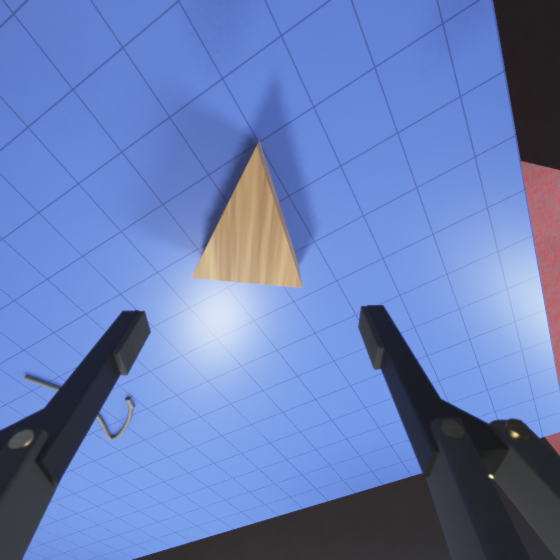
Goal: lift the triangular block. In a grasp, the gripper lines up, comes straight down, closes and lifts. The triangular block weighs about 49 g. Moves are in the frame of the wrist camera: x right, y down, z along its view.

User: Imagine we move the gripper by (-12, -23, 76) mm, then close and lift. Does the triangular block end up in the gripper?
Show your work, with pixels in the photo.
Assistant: Open fingertips: (180, 269) and (310, 266)
Their height above the table: 19 mm
Way in: clear.
The fingers overlap it by 11 mm from their tips.
Width at the pads: 66 mm
Once gripped, the pads press on it about 10° from head-on.
Weight: about 49 g
Center of mass: (251, 234), 23 mm horizontally from the middle of where it's gripped
The pads can hold that.
Answer: Yes

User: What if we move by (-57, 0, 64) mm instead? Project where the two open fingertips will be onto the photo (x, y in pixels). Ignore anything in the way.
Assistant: (99, 306) and (236, 303)

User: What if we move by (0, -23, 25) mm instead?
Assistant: (171, 264) and (345, 260)

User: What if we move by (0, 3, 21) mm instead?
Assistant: (167, 320) and (347, 316)
